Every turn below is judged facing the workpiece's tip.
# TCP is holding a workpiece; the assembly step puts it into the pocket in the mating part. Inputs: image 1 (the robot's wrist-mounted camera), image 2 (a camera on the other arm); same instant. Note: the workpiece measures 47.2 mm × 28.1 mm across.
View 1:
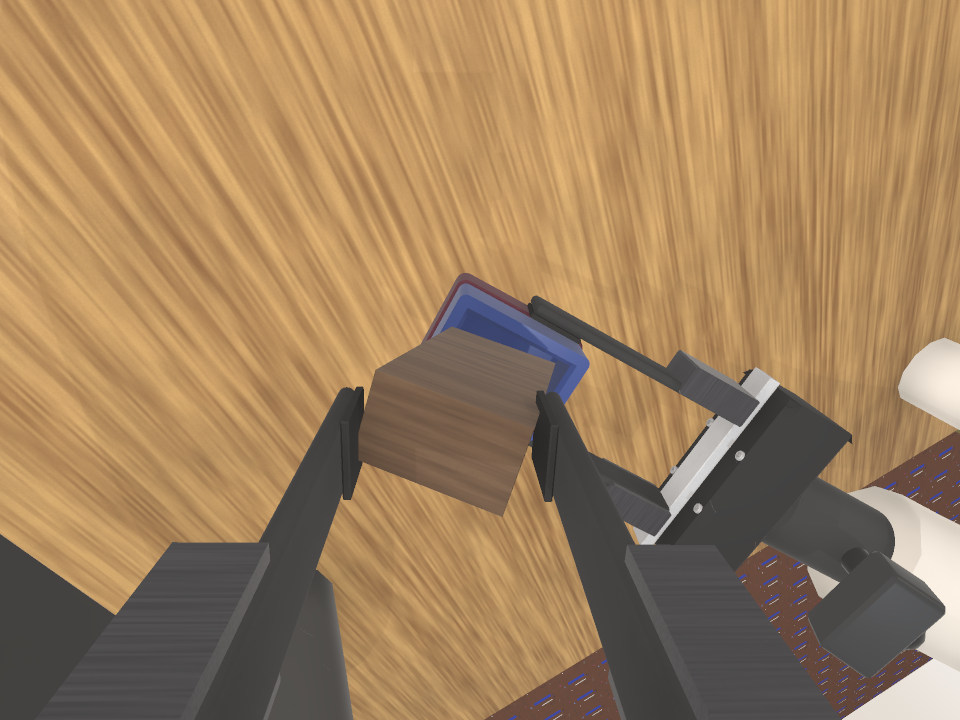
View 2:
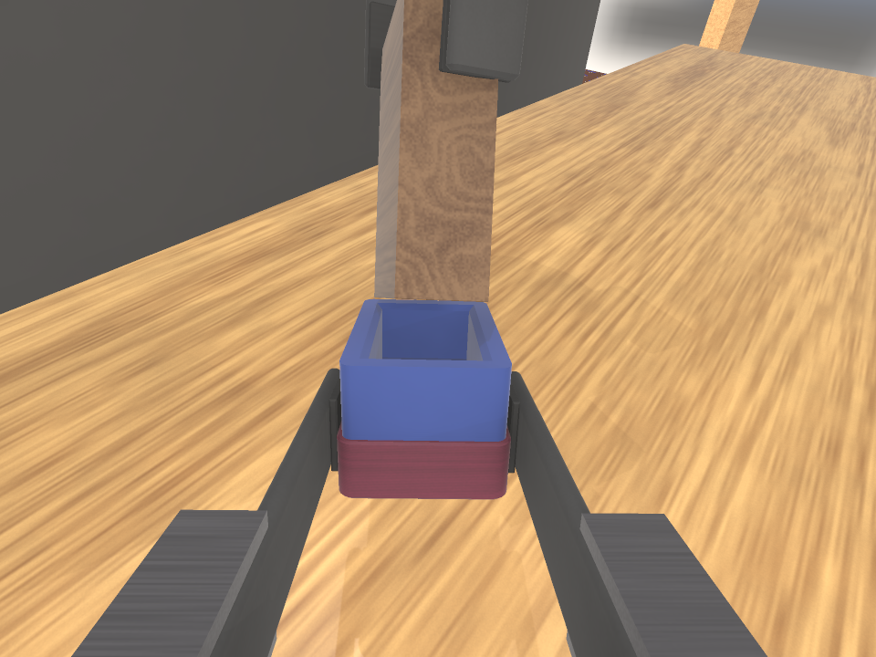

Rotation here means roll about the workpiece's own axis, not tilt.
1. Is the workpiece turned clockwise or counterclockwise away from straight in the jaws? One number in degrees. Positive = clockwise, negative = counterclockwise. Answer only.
-16
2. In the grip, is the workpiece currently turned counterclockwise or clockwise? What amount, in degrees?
16° counterclockwise
